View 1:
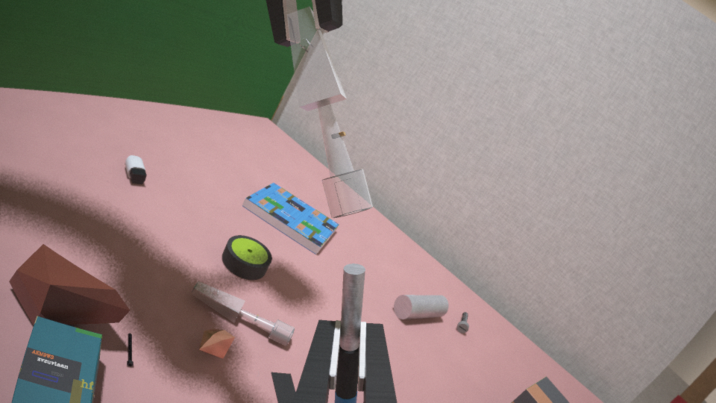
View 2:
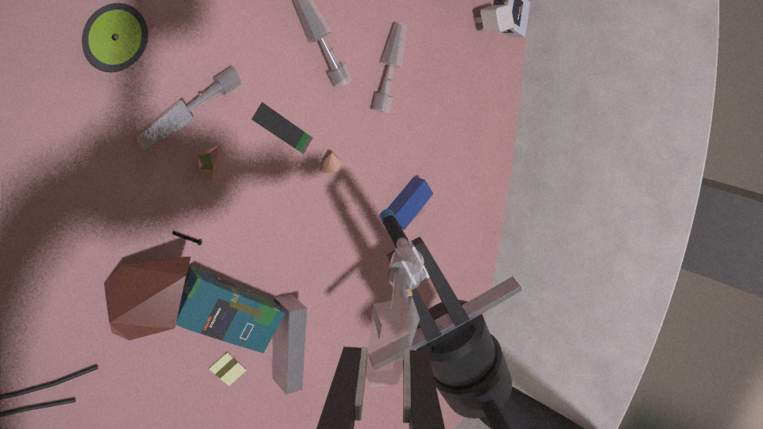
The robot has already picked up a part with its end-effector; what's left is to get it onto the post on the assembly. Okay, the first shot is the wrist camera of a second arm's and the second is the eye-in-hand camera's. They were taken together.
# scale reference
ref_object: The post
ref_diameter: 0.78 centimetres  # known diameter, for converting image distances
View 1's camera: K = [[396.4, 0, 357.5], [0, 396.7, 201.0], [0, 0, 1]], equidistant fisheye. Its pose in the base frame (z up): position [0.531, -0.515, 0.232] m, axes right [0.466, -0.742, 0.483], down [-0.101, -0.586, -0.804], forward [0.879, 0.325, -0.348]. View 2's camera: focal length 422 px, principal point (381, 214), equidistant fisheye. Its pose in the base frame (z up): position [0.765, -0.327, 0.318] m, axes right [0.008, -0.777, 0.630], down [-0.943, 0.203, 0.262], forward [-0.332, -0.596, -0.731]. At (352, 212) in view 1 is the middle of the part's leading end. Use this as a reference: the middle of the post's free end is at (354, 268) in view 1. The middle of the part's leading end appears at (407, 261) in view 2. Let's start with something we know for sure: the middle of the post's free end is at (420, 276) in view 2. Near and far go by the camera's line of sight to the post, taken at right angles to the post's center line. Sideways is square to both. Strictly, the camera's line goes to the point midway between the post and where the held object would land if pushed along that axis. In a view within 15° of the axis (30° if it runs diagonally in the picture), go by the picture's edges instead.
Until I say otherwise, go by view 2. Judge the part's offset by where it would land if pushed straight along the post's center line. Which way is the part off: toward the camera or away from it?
Toward the camera, 25 mm.
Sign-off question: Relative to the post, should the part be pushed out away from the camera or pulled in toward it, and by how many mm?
Out away from the camera, 25 mm
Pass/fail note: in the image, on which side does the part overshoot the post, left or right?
Left
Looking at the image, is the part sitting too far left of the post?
Yes
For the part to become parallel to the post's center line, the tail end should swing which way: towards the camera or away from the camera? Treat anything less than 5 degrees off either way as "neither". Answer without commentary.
away
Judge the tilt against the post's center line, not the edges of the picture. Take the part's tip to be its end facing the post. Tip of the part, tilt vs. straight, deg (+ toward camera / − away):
-18°
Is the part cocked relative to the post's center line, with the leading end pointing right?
yes
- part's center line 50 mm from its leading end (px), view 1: (321, 93)
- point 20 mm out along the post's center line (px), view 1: (357, 217)
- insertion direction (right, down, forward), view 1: [-0.06, 0.93, 0.35]
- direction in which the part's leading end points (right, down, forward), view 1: [0.25, 0.97, 0.04]
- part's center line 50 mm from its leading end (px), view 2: (395, 316)
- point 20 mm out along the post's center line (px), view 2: (432, 297)
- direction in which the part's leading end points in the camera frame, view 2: [0.16, -0.38, 0.91]
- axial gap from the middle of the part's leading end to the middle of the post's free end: 11 mm
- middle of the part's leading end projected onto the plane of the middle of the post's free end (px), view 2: (401, 249)
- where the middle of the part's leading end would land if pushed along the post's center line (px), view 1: (350, 238)
